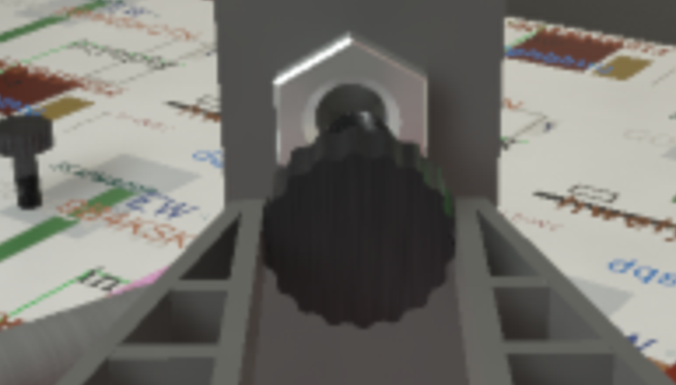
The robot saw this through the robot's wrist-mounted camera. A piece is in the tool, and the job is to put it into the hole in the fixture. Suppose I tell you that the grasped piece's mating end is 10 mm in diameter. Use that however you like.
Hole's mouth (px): x=351, y=122
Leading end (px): x=358, y=141
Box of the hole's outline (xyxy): [314, 87, 388, 156]
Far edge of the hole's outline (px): x=351, y=157
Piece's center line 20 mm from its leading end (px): x=358, y=198
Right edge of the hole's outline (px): x=388, y=122
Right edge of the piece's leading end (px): x=391, y=141
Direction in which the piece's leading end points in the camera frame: [0.01, -0.45, 0.89]
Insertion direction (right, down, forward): [0.01, -0.46, 0.89]
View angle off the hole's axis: 21 degrees
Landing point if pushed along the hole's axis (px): x=358, y=123
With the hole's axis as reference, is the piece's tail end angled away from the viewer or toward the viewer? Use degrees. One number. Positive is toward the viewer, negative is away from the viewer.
0
